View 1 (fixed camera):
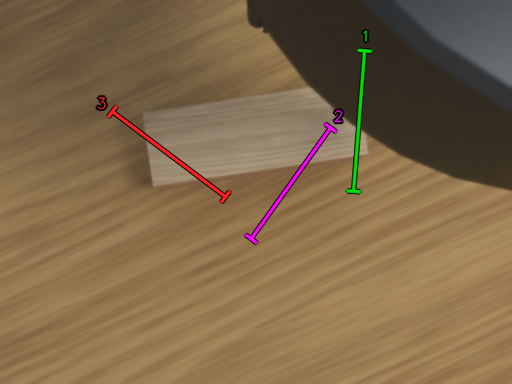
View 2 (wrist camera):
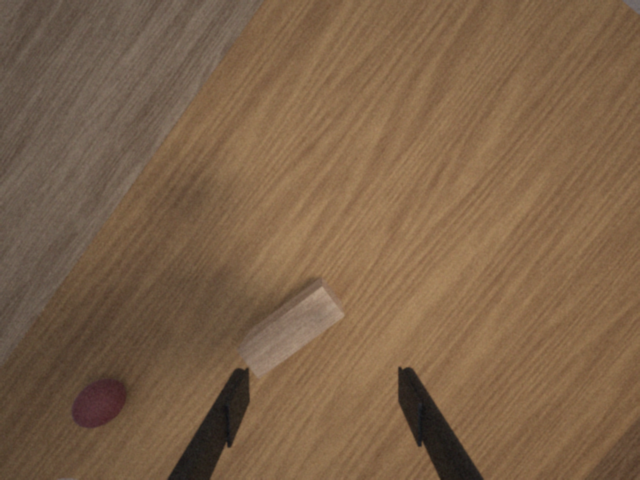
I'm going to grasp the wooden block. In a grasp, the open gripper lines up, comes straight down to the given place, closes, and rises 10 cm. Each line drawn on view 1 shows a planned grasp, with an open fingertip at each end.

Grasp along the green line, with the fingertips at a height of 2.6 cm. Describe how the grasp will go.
It's held firmly, and lifts cleanly.
